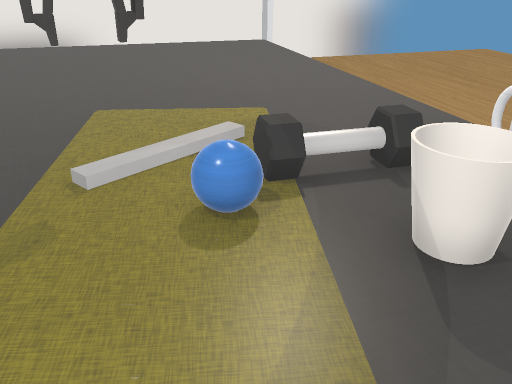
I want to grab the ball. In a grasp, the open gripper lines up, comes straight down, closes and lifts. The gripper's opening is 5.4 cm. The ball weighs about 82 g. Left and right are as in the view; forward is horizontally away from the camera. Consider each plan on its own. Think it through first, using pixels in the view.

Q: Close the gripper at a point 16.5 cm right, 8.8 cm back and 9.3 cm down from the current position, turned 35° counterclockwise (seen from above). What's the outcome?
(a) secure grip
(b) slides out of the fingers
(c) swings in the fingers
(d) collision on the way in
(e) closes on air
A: Open fingertips: (252, 186) and (283, 164)
Their height above the table: 4.2 cm
Way in: clear.
Between the pads: nothing. They close 0.4 cm to the side of it.
Answer: e

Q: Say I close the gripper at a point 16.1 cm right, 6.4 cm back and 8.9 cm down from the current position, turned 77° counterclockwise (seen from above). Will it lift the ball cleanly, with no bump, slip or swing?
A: Open fingertips: (256, 148) and (270, 170)
Their height above the table: 4.6 cm
Way in: clear.
The fingers overlap it by 0.6 cm from their tips.
They meet a corner or a slope.
That's too steep for friction to hold.
Answer: No
